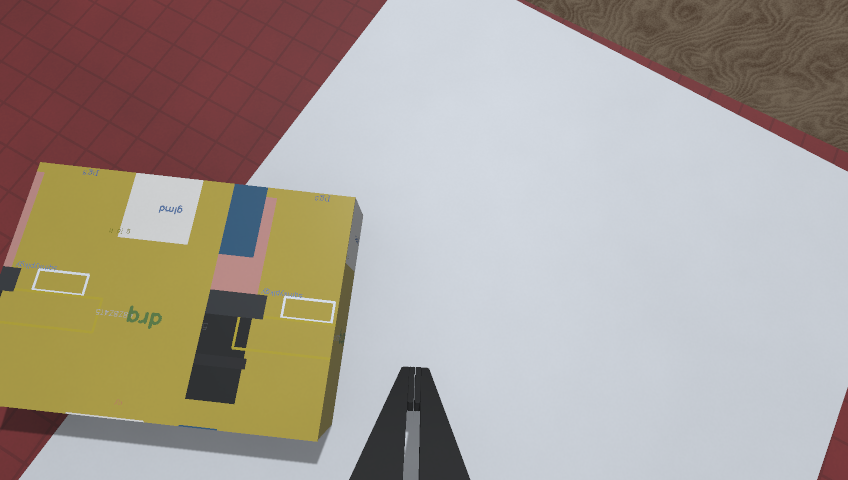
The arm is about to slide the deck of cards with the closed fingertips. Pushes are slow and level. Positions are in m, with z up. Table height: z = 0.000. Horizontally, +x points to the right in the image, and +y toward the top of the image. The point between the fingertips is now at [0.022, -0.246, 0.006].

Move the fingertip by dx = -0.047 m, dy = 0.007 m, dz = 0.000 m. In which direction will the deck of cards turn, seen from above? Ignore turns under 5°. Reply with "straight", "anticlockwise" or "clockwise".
clockwise
